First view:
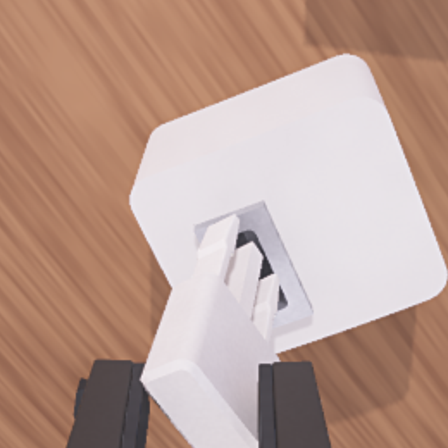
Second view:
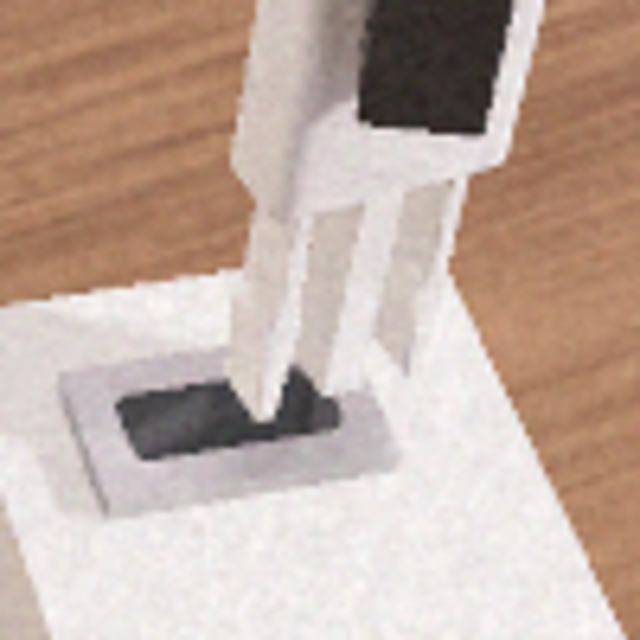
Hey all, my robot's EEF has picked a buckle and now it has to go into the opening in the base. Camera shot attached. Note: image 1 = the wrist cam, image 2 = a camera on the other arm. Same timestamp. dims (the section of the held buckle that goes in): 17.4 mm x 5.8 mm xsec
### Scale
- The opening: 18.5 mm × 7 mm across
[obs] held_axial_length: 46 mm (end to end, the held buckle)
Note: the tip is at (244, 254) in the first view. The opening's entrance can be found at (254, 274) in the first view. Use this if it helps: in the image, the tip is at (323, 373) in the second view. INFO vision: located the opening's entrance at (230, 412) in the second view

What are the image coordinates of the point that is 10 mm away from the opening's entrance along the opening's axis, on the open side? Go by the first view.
(254, 302)
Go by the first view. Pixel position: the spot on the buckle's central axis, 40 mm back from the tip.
(210, 396)
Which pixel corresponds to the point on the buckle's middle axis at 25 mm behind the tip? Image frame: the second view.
(372, 142)
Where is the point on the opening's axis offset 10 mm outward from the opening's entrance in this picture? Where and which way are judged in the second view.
(250, 335)
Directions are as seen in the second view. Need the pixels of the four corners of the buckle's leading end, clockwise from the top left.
(222, 373), (387, 325), (423, 372), (257, 422)
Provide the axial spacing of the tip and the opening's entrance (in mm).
4.5 mm
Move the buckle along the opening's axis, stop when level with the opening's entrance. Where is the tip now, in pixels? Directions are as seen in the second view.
(313, 407)
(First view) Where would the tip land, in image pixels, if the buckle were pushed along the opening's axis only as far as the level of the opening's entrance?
(244, 242)
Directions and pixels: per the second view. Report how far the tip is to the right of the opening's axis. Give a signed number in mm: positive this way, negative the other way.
6.5
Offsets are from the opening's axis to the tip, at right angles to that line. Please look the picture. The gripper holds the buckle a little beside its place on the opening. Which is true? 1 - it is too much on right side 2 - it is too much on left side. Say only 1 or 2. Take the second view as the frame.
1
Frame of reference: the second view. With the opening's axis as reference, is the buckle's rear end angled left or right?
Left
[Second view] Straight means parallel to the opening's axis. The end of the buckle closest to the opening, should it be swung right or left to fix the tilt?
It should be swung left.
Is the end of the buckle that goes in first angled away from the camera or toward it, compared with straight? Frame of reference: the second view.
toward
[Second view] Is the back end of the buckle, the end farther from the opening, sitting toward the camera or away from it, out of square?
Away from it
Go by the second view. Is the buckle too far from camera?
Yes
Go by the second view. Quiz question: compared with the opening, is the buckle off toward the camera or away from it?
Away from it
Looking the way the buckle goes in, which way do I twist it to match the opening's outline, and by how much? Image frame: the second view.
Clockwise, 9°
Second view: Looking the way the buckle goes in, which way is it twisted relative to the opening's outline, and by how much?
Counterclockwise, 9°
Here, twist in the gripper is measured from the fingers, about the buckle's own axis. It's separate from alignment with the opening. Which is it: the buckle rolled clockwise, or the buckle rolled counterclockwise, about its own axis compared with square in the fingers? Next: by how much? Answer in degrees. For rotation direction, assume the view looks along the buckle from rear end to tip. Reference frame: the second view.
Counterclockwise, 32°
